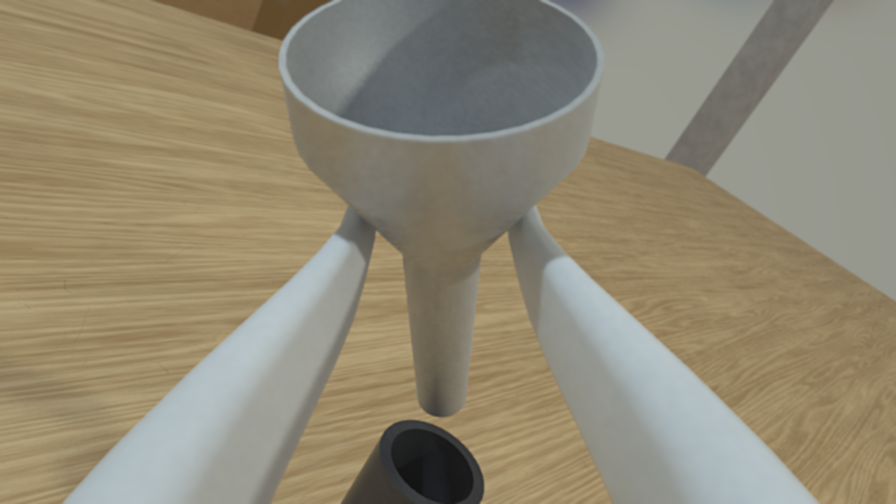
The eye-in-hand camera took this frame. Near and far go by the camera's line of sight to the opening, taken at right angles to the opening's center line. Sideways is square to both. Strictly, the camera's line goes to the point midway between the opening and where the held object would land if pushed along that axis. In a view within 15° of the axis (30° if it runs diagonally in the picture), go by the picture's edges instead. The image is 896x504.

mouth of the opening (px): [433, 464]
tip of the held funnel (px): [441, 395]
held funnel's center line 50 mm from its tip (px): [441, 220]
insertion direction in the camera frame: [-0.46, 0.80, 0.38]
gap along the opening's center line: 8 mm
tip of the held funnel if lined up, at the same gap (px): [452, 435]
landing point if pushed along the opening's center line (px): [424, 423]

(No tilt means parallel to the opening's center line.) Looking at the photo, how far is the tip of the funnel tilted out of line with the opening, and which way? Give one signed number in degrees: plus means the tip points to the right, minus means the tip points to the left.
16.0°

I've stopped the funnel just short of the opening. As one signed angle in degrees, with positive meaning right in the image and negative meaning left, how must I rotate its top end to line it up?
16.0°

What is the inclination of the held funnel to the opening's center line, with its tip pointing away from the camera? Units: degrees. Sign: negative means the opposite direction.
29.2

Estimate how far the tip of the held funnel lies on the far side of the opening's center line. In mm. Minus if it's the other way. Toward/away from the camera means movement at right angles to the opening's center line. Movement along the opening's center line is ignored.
9

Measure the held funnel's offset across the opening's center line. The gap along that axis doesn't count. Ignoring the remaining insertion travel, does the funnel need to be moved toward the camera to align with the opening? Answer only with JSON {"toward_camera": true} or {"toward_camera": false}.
{"toward_camera": true}
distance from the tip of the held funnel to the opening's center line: 11 mm
